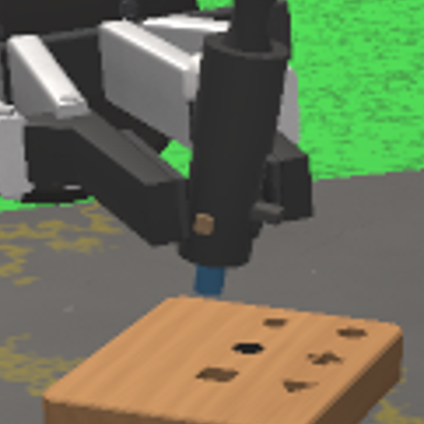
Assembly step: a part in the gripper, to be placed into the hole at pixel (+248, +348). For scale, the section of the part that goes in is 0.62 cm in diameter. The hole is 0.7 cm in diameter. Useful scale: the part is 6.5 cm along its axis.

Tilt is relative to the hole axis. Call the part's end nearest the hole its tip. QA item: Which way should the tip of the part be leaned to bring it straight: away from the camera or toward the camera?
The tip should be leaned 3° toward the camera.
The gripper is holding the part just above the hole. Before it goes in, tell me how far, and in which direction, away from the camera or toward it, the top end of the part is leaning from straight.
3 degrees, toward the camera
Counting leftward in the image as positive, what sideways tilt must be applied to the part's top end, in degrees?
8°
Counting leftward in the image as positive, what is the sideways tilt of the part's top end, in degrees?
-8°
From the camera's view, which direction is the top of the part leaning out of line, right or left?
Right
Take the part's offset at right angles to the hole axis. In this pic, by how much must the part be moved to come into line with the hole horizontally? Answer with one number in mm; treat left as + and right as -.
-8.6 mm
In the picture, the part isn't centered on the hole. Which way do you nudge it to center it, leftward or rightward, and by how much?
Rightward, 8.6 mm
